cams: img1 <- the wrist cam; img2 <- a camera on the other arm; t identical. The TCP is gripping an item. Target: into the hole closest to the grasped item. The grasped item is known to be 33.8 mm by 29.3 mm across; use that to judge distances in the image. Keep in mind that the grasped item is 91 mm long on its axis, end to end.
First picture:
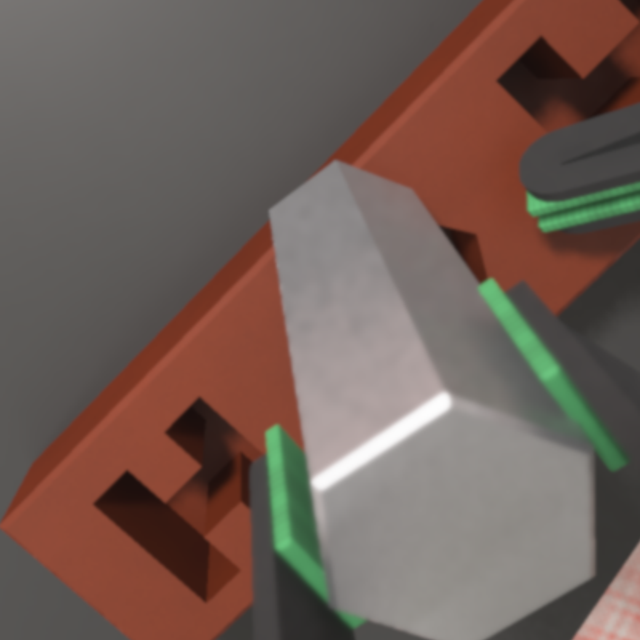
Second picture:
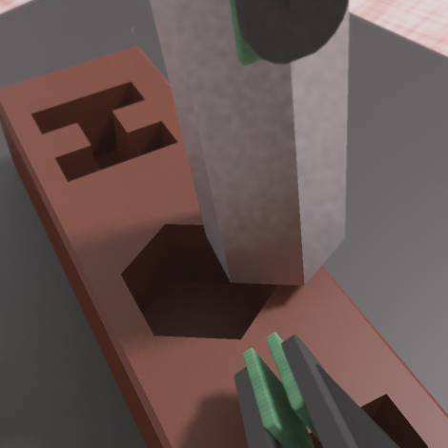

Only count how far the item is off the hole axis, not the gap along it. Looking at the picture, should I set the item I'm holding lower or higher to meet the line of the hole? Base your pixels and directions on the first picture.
lower
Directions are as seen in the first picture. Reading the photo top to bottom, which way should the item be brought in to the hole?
Toward the bottom
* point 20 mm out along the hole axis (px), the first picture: (431, 326)
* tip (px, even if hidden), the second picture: (273, 239)
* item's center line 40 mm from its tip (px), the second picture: (257, 105)
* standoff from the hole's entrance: 0.003 m
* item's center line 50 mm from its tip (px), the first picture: (388, 351)
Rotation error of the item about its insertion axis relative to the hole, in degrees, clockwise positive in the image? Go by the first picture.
+7.8
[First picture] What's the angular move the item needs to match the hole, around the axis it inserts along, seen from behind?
7.8 degrees counterclockwise
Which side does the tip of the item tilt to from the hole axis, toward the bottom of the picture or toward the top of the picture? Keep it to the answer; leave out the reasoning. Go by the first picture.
up
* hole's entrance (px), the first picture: (409, 299)
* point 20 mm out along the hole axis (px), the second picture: (200, 222)
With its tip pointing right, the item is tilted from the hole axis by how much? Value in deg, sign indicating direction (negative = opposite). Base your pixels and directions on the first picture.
-0.9
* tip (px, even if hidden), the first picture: (344, 236)
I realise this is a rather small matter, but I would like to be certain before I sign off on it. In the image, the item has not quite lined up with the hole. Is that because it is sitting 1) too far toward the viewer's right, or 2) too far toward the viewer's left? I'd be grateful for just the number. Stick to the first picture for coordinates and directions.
2
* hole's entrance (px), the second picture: (199, 277)
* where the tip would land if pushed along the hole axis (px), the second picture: (272, 247)
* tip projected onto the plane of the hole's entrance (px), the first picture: (342, 234)
